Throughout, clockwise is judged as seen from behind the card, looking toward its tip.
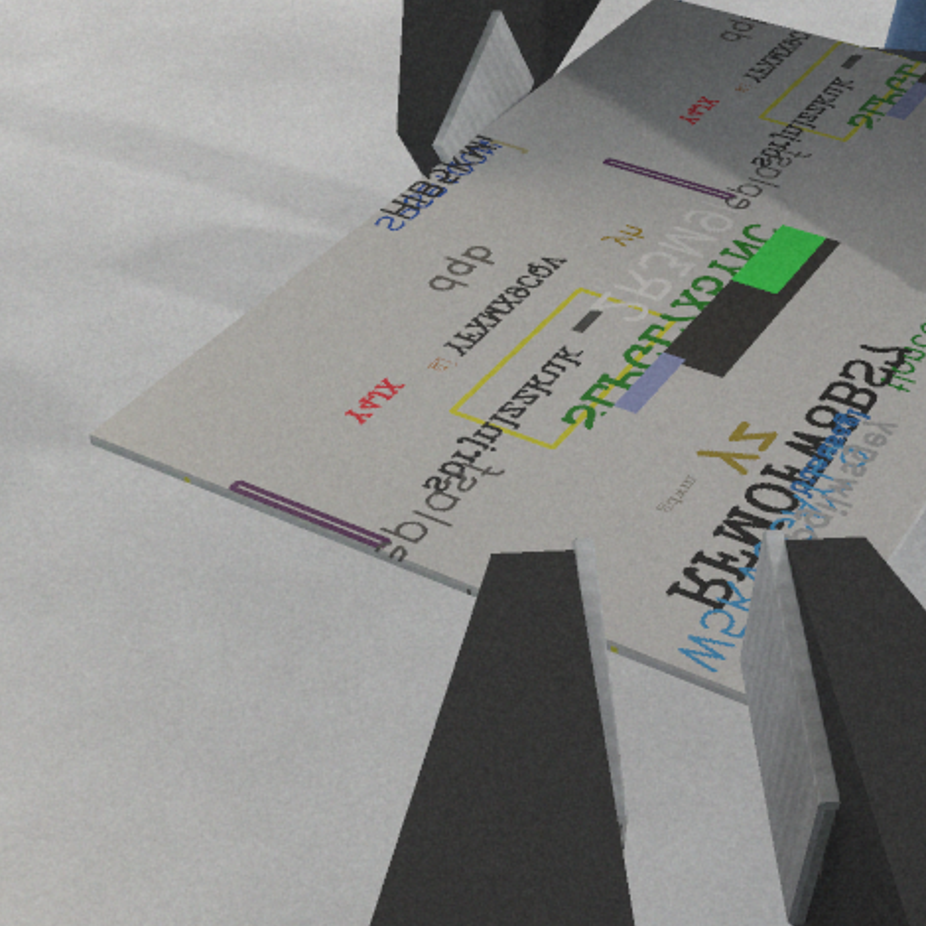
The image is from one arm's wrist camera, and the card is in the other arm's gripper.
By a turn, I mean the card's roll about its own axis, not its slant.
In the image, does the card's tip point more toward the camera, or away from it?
toward
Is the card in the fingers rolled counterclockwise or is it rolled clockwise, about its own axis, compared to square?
counterclockwise
